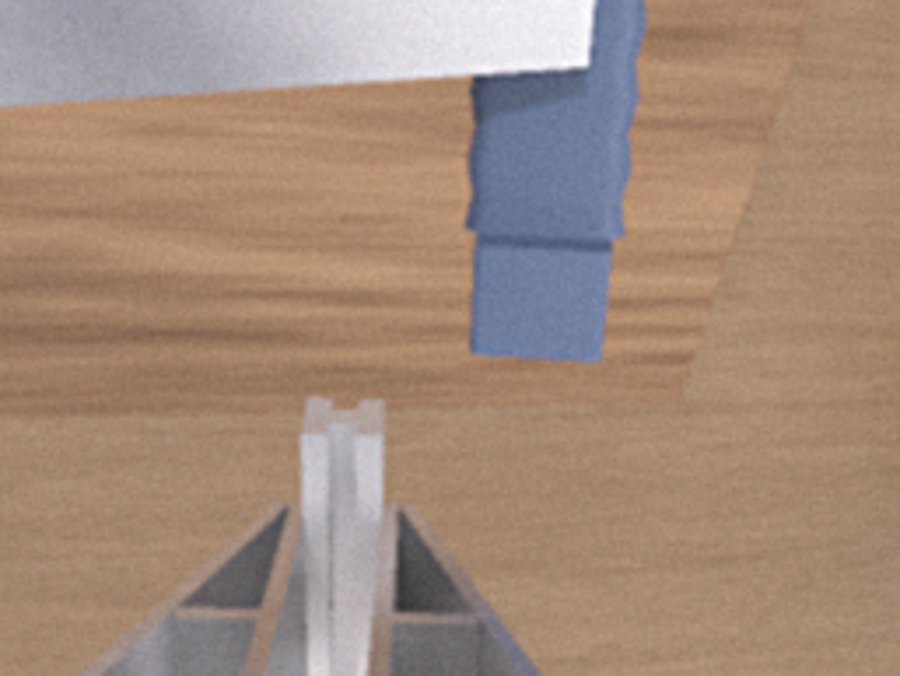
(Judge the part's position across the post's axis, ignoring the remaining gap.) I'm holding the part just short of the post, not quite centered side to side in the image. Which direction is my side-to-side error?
Rightward.
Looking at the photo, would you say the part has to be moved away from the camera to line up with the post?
No
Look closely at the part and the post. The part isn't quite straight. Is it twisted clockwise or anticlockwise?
clockwise
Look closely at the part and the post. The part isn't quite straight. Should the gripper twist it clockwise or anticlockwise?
anticlockwise
